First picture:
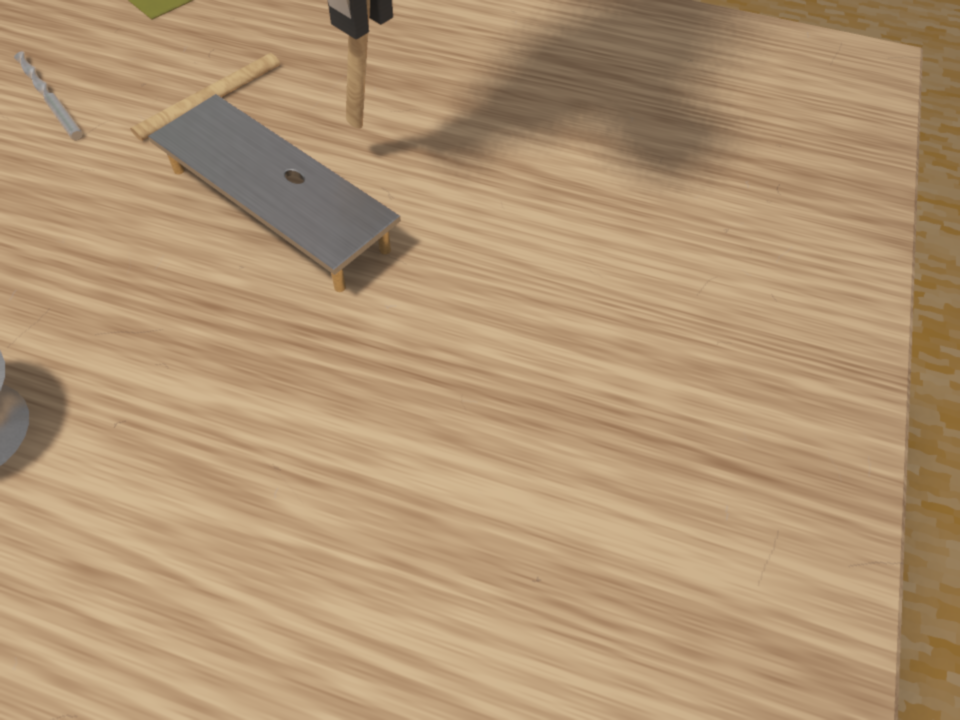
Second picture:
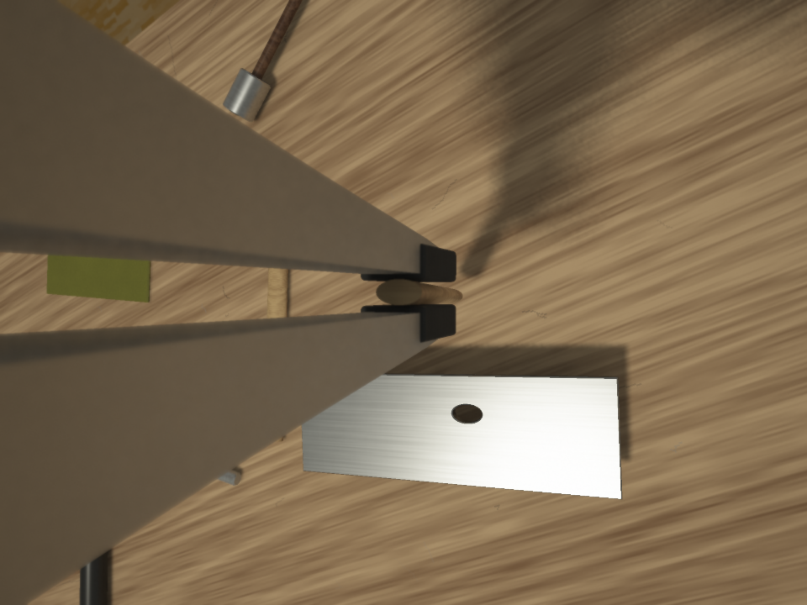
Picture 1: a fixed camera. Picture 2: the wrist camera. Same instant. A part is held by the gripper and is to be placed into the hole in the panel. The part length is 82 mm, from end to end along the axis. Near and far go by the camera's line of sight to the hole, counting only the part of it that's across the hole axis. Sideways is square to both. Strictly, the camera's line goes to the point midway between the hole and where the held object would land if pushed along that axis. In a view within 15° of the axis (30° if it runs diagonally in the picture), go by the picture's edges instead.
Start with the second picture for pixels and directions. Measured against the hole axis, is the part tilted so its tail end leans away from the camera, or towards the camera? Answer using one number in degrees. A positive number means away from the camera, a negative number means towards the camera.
-10
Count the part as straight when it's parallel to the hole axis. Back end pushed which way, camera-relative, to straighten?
Away from the camera.
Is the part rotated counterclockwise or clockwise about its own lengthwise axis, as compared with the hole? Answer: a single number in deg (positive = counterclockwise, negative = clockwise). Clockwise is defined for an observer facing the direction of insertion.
-2
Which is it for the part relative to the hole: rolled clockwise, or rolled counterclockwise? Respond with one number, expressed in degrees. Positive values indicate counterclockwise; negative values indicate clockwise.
-2
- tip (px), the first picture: (354, 121)
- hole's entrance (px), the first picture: (294, 176)
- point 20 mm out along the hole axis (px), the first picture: (286, 139)
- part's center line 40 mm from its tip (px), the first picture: (357, 52)
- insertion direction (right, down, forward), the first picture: [-0.02, 0.56, 0.83]
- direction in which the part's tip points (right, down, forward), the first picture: [-0.17, 0.45, 0.88]
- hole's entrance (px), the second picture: (466, 413)
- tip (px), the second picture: (449, 296)
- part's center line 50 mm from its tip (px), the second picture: (425, 294)
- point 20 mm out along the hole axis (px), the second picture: (449, 426)
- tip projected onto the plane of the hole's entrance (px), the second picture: (449, 296)
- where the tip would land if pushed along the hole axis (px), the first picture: (354, 123)
